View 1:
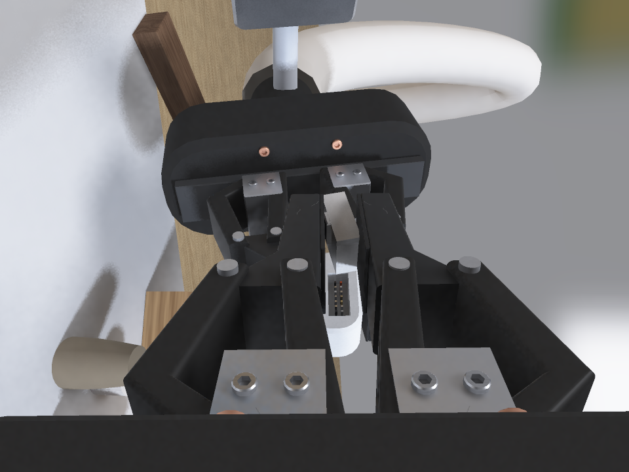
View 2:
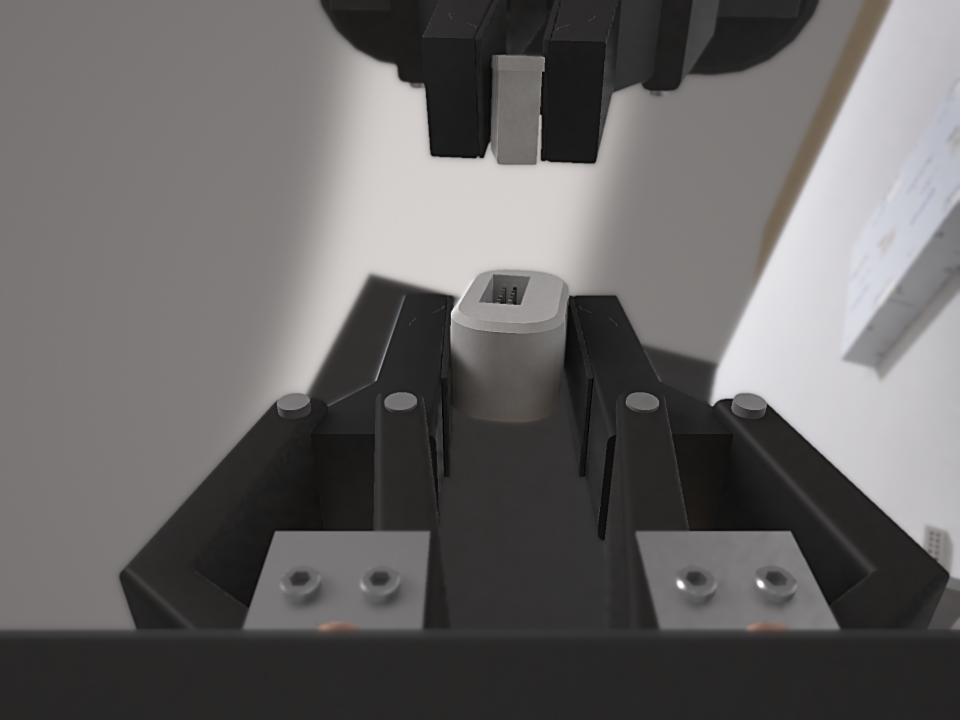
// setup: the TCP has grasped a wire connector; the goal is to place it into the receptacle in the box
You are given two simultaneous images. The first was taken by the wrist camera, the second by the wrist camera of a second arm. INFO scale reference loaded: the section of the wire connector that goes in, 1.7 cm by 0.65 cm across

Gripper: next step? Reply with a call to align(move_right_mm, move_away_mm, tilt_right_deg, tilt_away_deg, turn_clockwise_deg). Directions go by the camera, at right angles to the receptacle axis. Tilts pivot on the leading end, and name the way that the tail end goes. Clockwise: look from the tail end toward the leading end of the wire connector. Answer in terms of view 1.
align(0.2, 0.3, 0, 0, 12)
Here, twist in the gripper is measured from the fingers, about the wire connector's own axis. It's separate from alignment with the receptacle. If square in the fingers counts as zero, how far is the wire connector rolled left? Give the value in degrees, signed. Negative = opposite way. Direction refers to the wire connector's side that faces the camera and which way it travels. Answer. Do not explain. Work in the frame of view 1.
-12
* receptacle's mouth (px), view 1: (338,293)
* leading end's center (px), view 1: (339,251)
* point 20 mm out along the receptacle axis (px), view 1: (339,257)
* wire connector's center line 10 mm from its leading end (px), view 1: (340,230)
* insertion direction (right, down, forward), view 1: [0.02, 0.66, 0.75]
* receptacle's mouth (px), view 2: (506,288)
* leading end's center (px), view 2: (512,158)
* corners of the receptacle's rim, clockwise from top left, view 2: (493,274), (530,276), (520,305), (478,302)
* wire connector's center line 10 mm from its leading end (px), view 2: (514,96)
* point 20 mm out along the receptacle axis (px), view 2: (510,177)
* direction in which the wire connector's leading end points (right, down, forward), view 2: [-0.02, 0.92, 0.38]
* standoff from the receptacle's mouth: 23.2 mm
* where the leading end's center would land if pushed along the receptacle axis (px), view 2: (507,288)
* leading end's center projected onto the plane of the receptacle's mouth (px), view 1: (338,294)
